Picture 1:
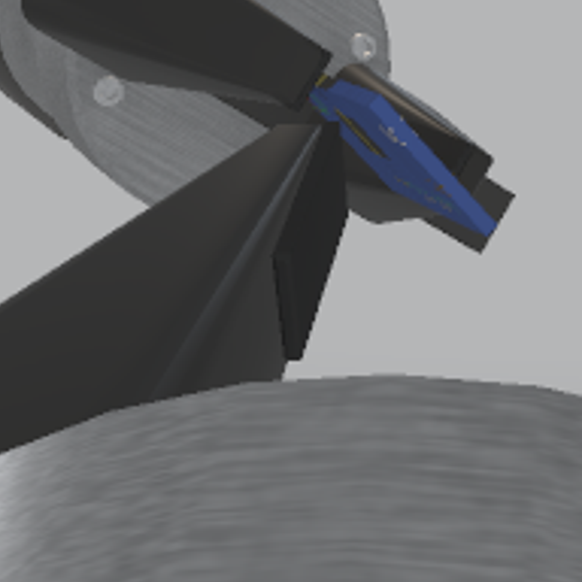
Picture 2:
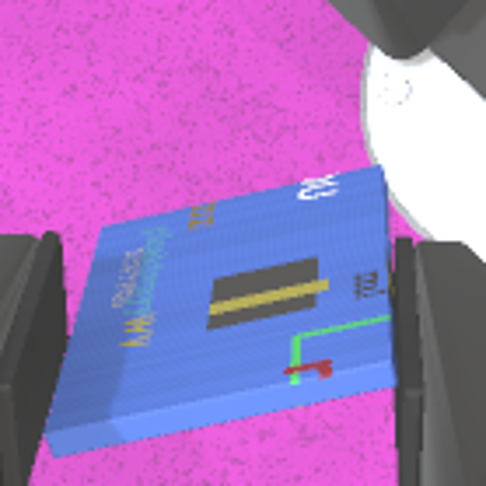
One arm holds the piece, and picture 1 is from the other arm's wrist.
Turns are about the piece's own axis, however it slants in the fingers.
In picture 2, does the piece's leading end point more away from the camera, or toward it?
away
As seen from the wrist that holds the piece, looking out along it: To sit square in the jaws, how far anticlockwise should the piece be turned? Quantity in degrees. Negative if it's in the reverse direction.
-15
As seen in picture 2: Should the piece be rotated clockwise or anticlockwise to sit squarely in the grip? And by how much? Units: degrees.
clockwise, 15 deg
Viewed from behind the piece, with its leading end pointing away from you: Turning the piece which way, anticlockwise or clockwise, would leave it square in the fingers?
clockwise
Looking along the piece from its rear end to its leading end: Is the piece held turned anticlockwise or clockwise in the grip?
anticlockwise
